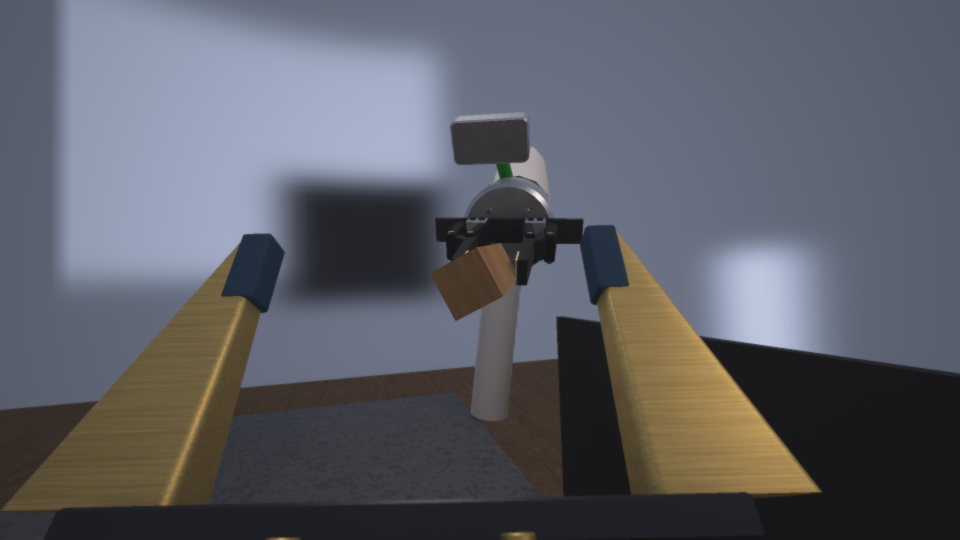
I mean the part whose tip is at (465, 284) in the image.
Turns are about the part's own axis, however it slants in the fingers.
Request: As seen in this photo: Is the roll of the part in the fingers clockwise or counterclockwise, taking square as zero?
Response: Counterclockwise
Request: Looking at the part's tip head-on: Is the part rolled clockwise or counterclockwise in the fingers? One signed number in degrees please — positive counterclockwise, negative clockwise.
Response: +30
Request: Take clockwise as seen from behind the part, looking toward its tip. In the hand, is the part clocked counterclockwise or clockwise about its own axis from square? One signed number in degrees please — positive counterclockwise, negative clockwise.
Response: -30
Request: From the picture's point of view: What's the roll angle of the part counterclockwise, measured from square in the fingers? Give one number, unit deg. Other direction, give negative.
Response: +30
